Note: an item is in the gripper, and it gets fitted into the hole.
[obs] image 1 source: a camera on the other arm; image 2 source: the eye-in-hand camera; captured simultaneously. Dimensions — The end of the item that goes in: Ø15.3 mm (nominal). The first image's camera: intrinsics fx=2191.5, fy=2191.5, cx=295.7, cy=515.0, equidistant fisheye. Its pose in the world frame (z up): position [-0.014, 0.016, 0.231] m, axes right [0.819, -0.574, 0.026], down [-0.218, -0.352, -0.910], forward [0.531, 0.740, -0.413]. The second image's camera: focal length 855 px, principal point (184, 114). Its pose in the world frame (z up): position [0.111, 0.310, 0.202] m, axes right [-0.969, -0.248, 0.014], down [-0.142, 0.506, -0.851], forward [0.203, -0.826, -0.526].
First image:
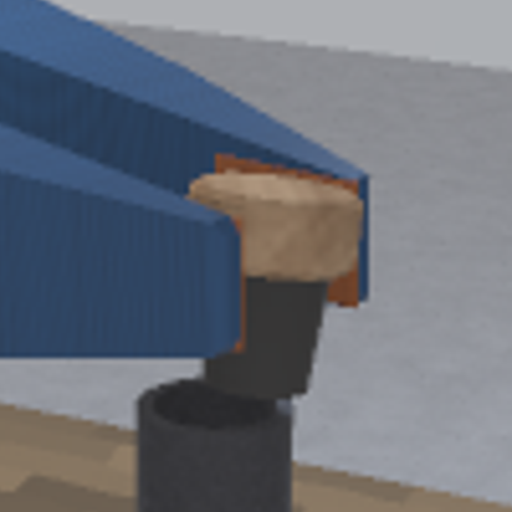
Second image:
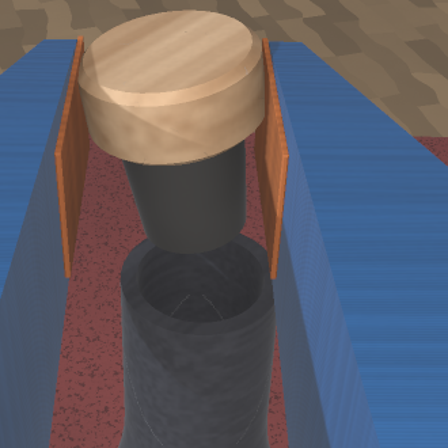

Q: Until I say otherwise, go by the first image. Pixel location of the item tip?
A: (254, 384)
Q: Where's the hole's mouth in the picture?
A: (214, 405)
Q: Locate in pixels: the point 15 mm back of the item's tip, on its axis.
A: (268, 266)
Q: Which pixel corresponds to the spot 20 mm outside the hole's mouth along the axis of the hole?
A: (216, 254)
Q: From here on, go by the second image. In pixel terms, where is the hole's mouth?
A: (200, 275)
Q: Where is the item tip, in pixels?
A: (194, 218)
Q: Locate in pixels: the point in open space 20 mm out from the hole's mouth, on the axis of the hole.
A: (204, 142)
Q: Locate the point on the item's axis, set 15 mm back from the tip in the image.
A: (178, 121)
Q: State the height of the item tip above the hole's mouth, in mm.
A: 4.2
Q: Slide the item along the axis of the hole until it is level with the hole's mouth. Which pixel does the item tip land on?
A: (194, 243)
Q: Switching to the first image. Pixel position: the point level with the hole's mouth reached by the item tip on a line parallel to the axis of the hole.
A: (254, 415)
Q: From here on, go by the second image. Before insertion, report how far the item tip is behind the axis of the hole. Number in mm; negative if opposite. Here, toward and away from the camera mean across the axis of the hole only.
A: 6.0
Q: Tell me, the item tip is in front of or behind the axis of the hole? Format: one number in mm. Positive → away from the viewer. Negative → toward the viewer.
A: 6.0
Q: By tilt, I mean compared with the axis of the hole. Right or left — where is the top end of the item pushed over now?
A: It is pushed over to the left.
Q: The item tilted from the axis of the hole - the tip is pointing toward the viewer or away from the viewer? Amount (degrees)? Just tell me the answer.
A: 1 degree away
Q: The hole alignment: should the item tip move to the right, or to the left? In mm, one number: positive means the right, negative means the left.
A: 0.9
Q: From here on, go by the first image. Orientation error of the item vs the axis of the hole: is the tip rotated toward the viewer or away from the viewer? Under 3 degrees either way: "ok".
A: Toward
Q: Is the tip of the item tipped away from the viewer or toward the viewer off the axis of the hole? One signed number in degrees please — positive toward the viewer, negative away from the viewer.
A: 7
